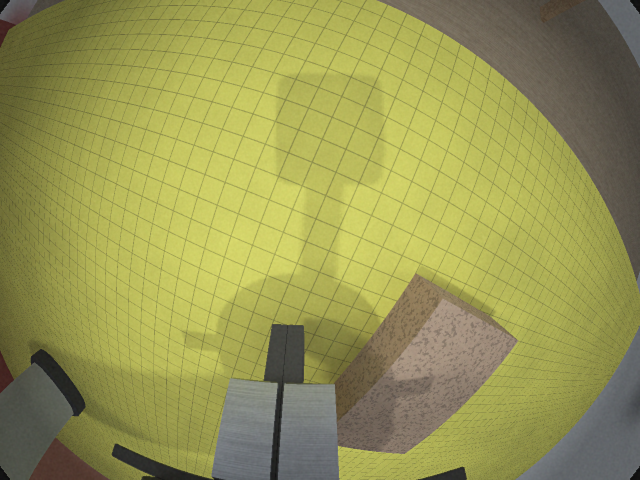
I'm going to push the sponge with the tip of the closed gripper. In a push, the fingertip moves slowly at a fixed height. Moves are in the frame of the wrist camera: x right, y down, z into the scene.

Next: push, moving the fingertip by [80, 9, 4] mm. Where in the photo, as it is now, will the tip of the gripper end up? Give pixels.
[449, 341]

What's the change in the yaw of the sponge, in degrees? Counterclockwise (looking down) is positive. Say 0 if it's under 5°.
-34
